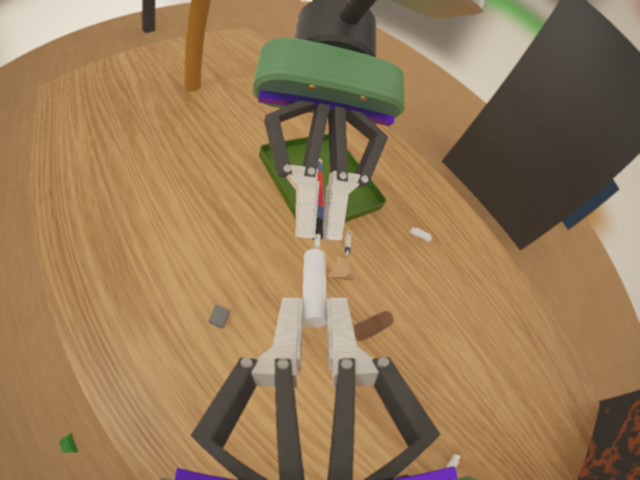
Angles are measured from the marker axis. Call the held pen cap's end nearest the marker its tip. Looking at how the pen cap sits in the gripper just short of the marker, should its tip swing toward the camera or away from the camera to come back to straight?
Its tip should swing 7° away from the camera.
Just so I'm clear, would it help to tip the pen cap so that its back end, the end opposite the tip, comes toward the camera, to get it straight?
Yes
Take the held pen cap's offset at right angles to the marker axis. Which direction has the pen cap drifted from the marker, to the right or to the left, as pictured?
It has drifted to the left.
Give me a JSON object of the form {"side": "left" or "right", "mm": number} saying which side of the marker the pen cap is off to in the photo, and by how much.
{"side": "left", "mm": 2}
